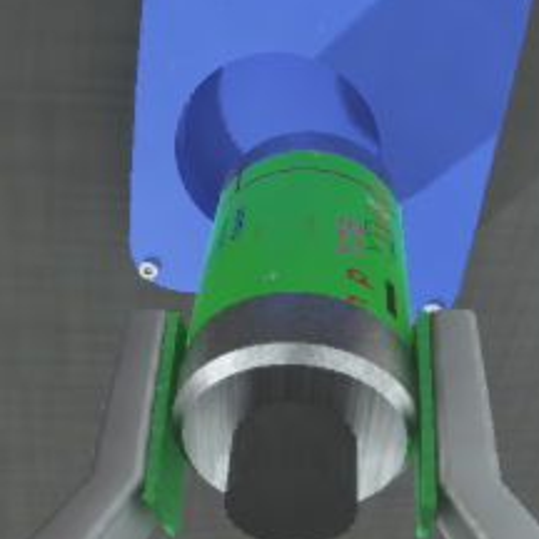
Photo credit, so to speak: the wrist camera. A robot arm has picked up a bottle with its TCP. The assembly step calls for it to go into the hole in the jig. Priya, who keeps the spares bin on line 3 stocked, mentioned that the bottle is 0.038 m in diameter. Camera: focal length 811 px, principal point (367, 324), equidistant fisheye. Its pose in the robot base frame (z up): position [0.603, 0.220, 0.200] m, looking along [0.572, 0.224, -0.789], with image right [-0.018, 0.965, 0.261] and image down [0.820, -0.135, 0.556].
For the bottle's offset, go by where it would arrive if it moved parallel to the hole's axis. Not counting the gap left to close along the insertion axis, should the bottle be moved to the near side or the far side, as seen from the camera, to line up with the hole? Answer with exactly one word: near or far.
near
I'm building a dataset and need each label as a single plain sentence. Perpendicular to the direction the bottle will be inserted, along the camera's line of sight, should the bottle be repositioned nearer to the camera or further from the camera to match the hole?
It should be repositioned nearer to the camera.
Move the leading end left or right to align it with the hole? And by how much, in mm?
Left, 9.7 mm
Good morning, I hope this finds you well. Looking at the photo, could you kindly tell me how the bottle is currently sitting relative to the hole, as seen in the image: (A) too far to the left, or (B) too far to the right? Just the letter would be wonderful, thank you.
B
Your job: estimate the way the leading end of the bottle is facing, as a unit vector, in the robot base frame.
[-0.10, 0.24, -0.97]
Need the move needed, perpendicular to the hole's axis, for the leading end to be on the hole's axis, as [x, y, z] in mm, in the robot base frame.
[-7.1, -8.0, -2.5]
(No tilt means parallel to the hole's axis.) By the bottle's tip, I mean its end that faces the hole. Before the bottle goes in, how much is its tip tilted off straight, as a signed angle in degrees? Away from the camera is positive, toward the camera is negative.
-8°
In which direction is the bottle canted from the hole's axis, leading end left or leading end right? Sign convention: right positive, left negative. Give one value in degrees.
-3
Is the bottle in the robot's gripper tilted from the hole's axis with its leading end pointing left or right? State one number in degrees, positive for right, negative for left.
-3
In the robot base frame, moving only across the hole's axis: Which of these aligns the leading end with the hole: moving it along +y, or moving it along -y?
-y
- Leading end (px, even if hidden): (310, 206)
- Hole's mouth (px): (276, 153)
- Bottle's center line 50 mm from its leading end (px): (299, 370)
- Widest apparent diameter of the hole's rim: 206 px
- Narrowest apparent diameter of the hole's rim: 191 px
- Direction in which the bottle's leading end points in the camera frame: [-0.02, -0.65, 0.76]
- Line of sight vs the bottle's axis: 32°
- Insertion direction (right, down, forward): [0.00, -0.54, 0.84]
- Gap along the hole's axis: 13.2 mm
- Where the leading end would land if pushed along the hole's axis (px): (313, 182)
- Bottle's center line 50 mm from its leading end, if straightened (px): (290, 335)
